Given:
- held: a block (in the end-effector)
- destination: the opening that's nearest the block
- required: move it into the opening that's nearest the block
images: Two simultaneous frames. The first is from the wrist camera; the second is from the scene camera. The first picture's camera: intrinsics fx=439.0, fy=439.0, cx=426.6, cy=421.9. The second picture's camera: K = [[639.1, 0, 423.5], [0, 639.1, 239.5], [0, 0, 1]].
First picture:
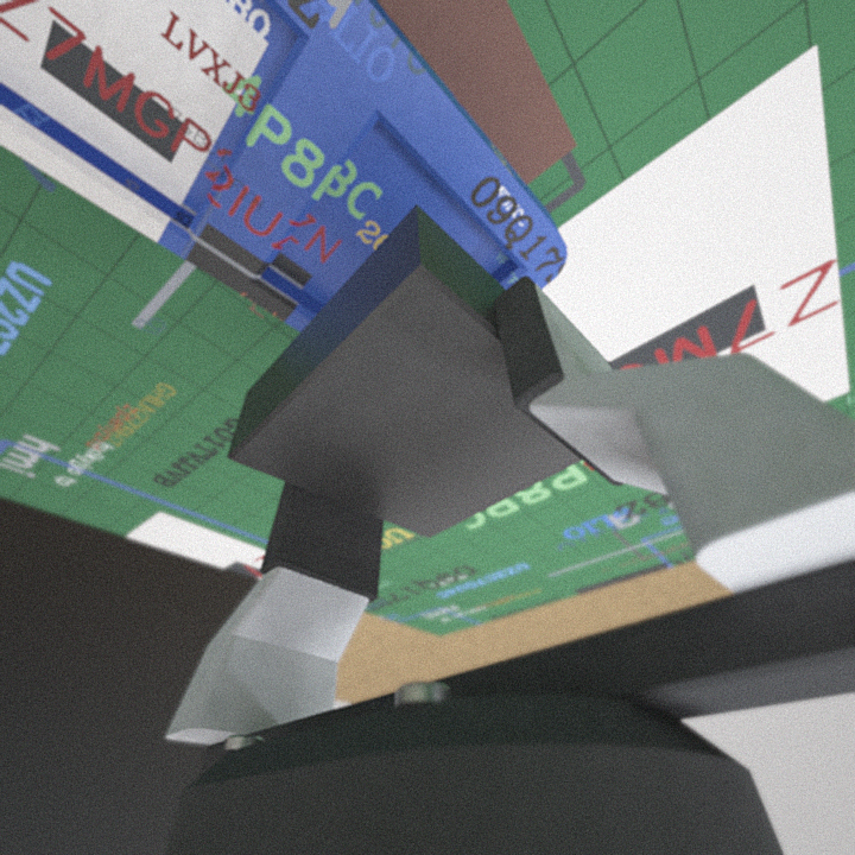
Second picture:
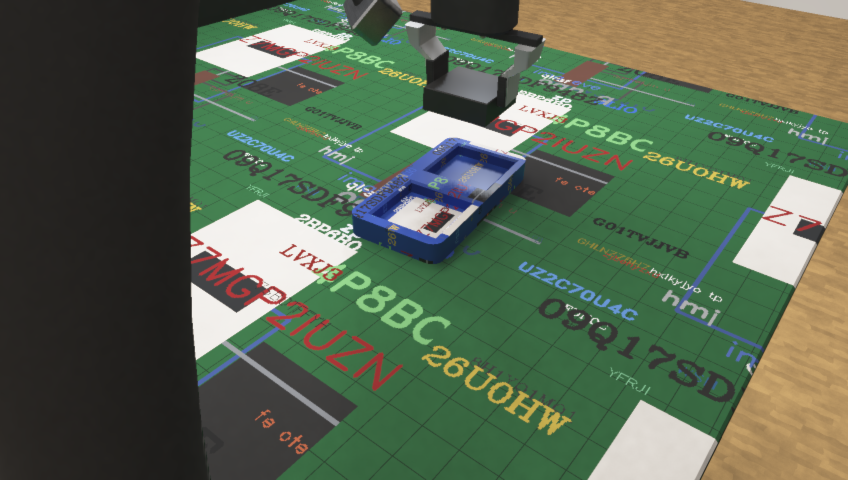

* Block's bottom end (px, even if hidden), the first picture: (422, 381)
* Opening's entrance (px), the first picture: (390, 275)
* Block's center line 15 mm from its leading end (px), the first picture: (425, 429)
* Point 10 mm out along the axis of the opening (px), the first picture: (390, 292)
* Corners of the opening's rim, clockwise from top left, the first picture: (377, 121), (520, 270), (398, 373), (258, 281)
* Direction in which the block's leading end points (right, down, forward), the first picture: [-0.05, -0.76, 0.65]
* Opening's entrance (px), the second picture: (471, 165)
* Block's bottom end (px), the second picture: (469, 106)
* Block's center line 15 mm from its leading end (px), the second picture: (471, 90)
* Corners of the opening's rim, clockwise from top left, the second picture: (425, 169), (458, 143), (515, 160), (485, 189)
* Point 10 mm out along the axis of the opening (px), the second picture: (471, 155)
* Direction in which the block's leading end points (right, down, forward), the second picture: [-0.04, 0.81, 0.59]
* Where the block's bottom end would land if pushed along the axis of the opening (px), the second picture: (466, 161)
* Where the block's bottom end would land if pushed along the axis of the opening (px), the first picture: (414, 268)
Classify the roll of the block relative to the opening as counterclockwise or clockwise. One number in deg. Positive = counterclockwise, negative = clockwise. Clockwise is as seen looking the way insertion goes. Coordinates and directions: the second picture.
+0.3
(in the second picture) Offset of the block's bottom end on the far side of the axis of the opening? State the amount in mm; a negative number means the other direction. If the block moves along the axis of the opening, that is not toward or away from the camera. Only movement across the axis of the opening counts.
+7
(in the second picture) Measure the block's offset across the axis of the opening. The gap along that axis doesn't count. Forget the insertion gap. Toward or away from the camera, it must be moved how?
Toward the camera
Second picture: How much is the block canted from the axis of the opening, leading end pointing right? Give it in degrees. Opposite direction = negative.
-1.2
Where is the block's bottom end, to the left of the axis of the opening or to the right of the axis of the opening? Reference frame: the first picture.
Right
